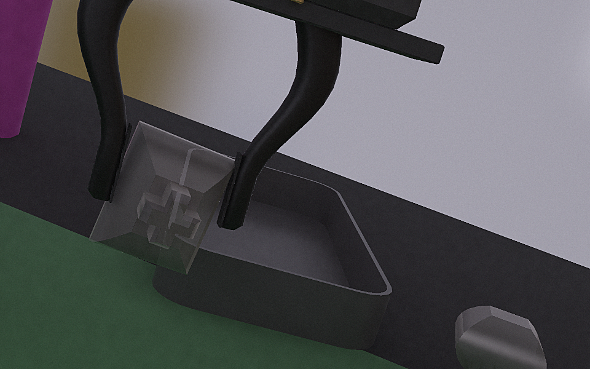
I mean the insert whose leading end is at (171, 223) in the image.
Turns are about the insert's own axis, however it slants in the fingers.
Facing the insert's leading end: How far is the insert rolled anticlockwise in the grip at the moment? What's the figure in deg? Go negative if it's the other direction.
-7.7
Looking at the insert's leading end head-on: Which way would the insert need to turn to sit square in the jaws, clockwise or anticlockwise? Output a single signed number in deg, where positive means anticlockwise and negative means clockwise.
7.7
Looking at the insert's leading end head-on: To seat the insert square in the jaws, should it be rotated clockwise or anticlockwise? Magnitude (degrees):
7.7° anticlockwise
